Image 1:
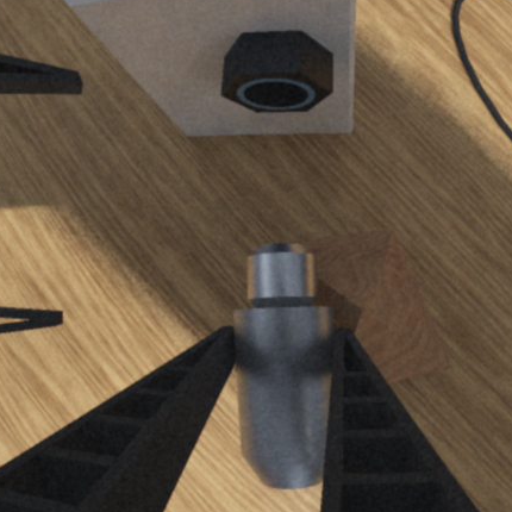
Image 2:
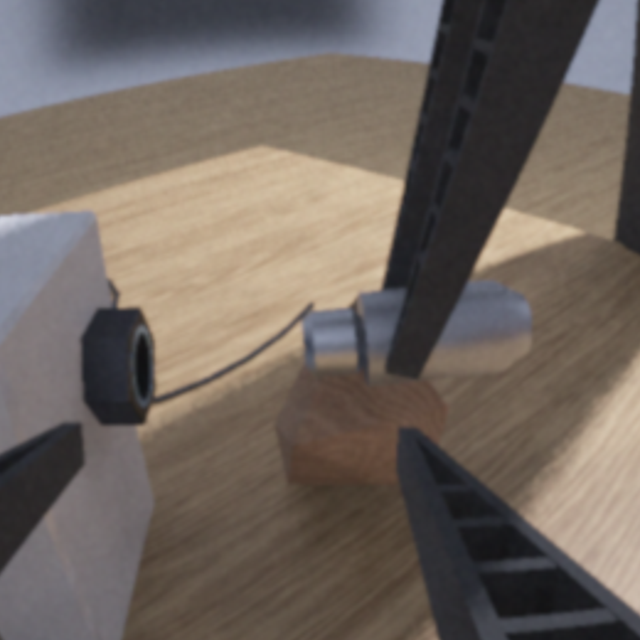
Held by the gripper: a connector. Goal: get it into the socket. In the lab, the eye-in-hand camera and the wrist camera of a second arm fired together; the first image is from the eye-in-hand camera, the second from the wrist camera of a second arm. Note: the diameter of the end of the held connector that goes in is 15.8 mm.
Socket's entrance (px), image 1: (276, 94)
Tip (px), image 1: (281, 247)
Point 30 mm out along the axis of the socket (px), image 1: (271, 213)
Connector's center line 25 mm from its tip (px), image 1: (285, 358)
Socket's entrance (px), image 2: (143, 366)
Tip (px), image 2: (303, 345)
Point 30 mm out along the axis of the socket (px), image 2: (268, 363)
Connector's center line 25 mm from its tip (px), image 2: (409, 335)
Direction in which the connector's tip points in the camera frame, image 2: [-1.00, 0.09, -0.02]
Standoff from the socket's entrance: 38.4 mm
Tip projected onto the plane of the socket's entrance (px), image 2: (143, 349)
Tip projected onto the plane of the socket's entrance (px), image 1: (285, 89)

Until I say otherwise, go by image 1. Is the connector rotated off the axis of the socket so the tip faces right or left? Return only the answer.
Left

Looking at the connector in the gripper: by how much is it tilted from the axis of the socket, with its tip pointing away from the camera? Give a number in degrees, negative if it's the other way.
2.7

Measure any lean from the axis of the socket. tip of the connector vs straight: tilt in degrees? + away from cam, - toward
+2.7°

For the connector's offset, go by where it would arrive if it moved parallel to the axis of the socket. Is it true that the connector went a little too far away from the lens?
No

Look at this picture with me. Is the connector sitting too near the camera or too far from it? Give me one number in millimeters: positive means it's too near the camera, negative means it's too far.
+3.4 mm

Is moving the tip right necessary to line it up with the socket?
No

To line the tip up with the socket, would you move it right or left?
Left

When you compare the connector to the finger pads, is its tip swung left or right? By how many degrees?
2.9° left

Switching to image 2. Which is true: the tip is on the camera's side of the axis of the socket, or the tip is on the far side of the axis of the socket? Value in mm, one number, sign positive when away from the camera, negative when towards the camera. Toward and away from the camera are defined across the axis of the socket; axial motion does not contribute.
0.8

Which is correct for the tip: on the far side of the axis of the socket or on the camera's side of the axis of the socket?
Far side

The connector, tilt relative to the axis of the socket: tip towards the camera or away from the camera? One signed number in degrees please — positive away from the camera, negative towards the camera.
-1.3

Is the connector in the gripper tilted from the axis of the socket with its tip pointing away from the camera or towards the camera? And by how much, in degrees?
1.3° towards
